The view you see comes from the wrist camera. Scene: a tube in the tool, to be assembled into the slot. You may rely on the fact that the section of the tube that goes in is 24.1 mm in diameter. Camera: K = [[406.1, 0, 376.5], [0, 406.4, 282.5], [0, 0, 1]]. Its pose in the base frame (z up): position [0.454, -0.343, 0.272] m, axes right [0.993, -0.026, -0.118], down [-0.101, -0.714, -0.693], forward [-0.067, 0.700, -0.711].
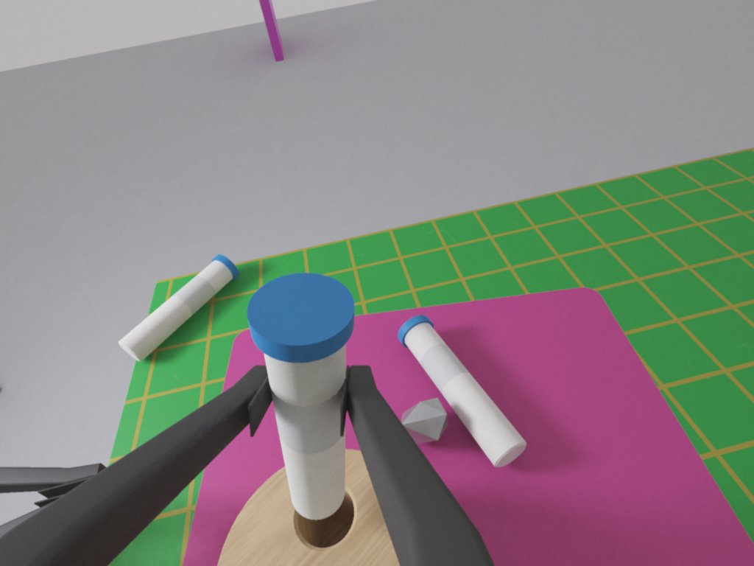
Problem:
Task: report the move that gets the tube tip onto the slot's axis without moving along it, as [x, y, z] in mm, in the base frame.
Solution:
[0.0, -4.6, 0.0]

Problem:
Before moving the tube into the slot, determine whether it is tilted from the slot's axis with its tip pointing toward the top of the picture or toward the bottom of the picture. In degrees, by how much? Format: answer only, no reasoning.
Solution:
6° down

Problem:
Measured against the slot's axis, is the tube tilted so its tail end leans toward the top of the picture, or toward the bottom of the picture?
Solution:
up

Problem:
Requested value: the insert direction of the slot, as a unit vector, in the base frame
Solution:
[0.00, 0.00, -1.00]

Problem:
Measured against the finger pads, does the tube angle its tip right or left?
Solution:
left

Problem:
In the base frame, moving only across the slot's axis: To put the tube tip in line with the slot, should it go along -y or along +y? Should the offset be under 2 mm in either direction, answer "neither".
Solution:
-y

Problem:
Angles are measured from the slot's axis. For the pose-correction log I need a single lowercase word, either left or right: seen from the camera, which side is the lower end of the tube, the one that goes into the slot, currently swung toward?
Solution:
left

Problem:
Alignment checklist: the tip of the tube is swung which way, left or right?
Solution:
left

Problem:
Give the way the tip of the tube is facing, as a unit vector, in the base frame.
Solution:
[-0.17, -0.10, -0.98]

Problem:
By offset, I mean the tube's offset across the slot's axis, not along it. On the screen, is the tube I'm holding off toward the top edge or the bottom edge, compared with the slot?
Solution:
top

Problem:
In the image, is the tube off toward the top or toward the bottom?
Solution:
Top
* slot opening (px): x=325, y=513
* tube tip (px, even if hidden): x=318, y=491
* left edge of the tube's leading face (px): x=294, y=490
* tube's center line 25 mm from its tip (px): x=316, y=465
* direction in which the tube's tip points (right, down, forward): [-0.05, 0.77, 0.64]
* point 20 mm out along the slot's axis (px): x=315, y=500
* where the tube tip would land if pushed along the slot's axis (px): x=325, y=502
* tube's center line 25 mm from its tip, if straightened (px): x=304, y=471
